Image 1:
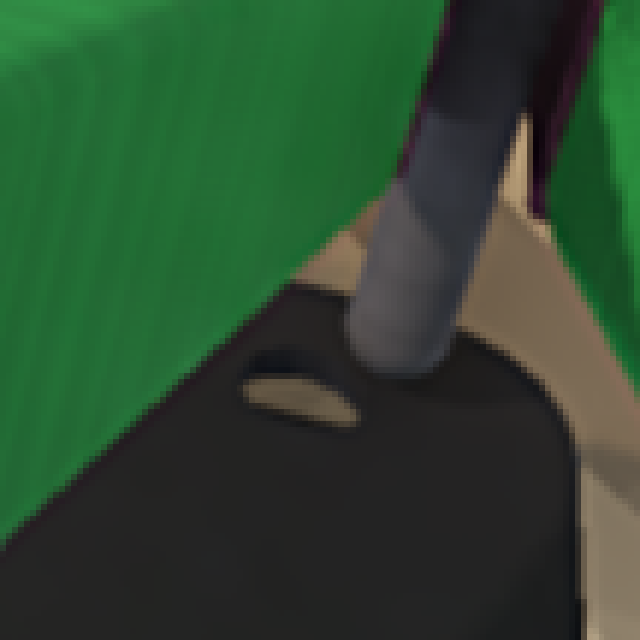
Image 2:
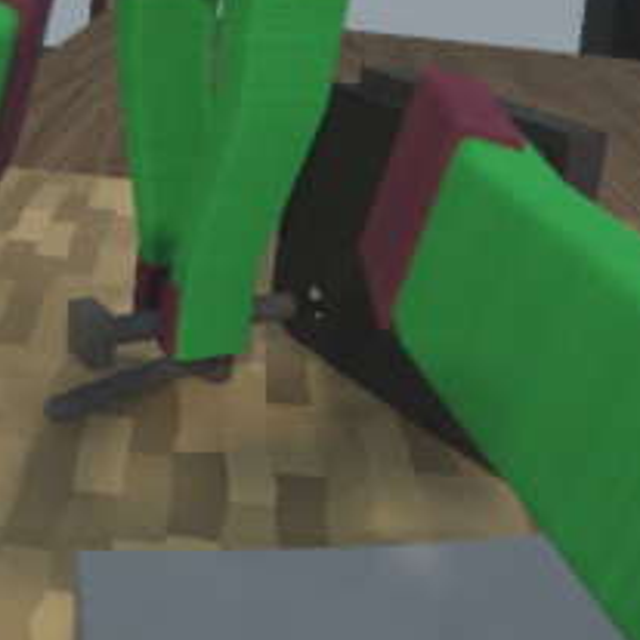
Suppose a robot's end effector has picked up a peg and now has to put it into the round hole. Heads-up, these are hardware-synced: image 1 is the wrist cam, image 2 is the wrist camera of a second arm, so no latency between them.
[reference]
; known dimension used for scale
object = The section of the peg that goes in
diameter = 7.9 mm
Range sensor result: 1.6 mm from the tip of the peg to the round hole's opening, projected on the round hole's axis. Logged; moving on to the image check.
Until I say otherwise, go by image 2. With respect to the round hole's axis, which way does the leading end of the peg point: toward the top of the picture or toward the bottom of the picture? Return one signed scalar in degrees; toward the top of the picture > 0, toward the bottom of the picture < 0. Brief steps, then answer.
Leading end at [295, 304]
50 mm back along its center line: [136, 327]
If it were straight, that would be at [137, 326]
The difference has a component of 1.2 px toward the bottom of the picture
At about 3.78 px/mm, that's 1.2 / 3.78 = 0.3 mm
Its tail end leans asin(0.3 / 50) = 0° that way
So: 0
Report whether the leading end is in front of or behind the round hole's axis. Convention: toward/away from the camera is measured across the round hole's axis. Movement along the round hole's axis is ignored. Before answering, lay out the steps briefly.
Image 2: leading end at [295, 304], round hole at [312, 302]
Image 1: leading end at [386, 367], round hole at [305, 386]
Let g be the gap along the axis, d the offset away from image 2's camera, and s the offset downward in image 2
s ≈ -0.3 mm
In image 2 it looks 4.7 mm out along the axis: 0.83 g + 0.56 d = 4.7
In image 1 it looks 5.3 mm across the axis (right is positive): 0.88 d - 0.48 s = 5.3
Solving: g = 1.7 mm, d = 5.9 mm
So: Behind
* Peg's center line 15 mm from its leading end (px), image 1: [443, 190]
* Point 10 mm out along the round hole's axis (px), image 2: [282, 307]
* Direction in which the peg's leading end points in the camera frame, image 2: [0.86, -0.02, 0.52]
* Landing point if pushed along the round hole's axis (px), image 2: [300, 303]
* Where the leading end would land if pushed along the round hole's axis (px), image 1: [380, 386]
